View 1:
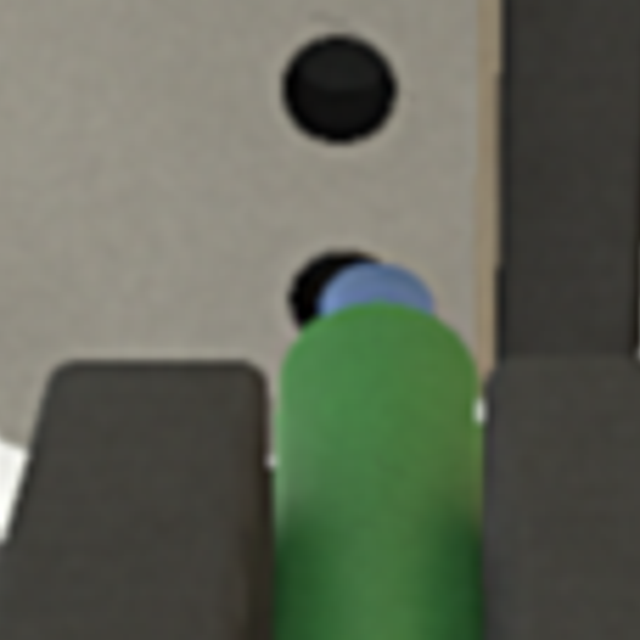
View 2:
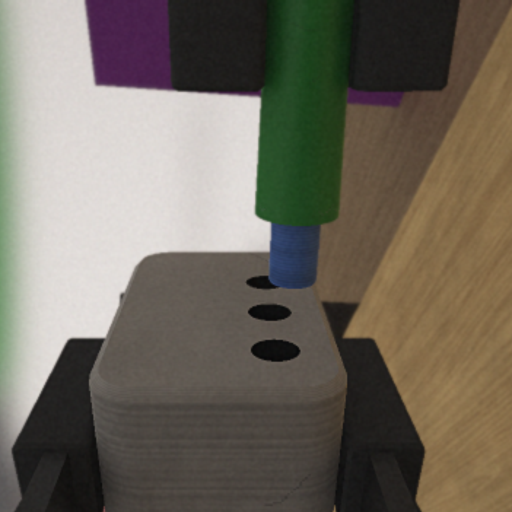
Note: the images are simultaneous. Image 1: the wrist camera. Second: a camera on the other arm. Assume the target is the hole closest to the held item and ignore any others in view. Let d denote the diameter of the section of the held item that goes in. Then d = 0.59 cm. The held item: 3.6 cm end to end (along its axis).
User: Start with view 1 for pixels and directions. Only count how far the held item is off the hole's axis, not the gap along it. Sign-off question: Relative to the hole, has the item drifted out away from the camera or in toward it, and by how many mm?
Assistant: In toward the camera, 3.3 mm

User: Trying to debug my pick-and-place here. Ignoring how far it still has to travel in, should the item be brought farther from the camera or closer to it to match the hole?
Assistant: Farther

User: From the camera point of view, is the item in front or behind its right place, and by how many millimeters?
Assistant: In front, 3.3 mm

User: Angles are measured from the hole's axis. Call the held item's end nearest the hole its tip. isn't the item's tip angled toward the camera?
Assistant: yes

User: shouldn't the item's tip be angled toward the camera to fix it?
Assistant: no

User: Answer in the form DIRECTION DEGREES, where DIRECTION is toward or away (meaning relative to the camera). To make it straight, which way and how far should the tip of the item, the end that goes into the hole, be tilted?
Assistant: away 2

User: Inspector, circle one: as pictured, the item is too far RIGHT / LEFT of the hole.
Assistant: Right

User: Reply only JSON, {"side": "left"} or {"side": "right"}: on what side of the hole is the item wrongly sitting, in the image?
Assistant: {"side": "right"}

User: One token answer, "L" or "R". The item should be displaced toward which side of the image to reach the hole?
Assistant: L
